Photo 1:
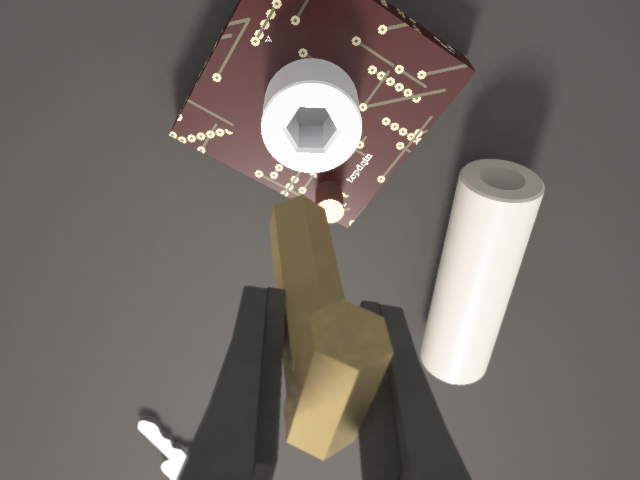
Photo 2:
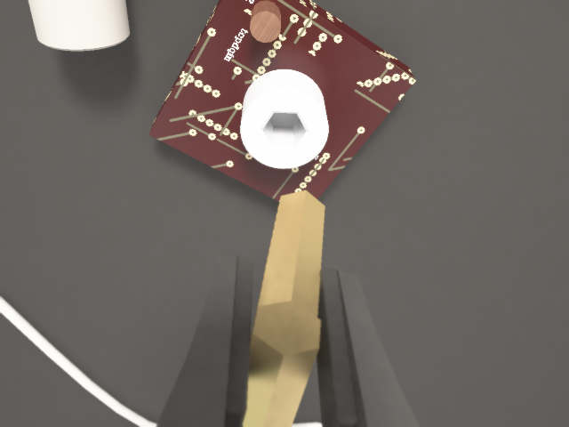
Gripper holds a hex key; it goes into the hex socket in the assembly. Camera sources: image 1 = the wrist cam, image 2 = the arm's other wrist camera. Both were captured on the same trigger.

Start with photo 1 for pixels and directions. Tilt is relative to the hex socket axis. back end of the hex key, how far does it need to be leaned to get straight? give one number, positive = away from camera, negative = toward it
-4.1°
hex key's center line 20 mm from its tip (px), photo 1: x=311, y=310
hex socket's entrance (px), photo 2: x=284, y=132
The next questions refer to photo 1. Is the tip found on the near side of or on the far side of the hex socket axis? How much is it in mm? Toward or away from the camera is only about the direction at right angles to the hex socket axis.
0.2 mm to the far side
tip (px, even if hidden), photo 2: x=300, y=210
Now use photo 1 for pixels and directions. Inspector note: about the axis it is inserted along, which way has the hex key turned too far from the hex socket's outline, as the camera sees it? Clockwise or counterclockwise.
counterclockwise
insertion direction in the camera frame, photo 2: [-0.01, -0.60, 0.80]
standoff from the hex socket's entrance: 29.9 mm
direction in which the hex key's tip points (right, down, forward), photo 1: [-0.13, -0.65, 0.75]
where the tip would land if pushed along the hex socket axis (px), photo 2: x=295, y=131
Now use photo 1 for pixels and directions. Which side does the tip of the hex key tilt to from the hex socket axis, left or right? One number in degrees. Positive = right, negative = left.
-6.7
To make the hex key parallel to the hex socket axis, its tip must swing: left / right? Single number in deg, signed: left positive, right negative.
-6.7
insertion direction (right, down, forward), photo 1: [-0.02, -0.60, 0.80]
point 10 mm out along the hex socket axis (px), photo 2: x=285, y=154
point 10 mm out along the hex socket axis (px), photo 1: x=311, y=154
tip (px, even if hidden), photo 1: x=296, y=216
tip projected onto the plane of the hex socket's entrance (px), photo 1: x=299, y=130
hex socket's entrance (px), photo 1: x=311, y=129
